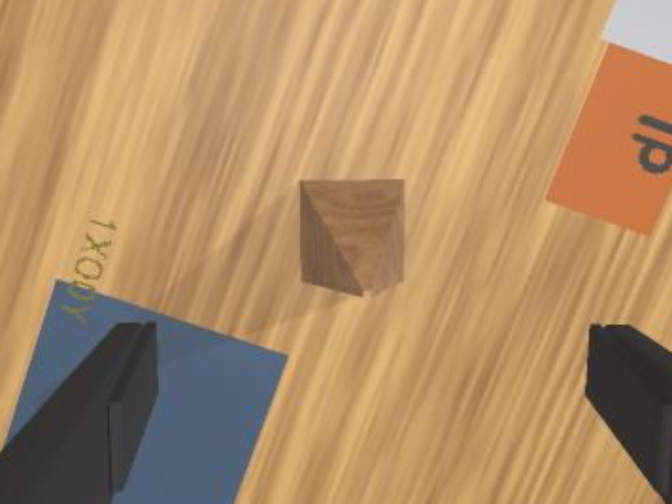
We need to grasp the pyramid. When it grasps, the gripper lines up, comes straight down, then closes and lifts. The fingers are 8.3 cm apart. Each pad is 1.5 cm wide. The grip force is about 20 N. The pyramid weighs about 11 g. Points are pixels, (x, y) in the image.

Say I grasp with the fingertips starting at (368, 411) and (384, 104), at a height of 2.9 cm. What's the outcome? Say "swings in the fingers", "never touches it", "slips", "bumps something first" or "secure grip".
secure grip
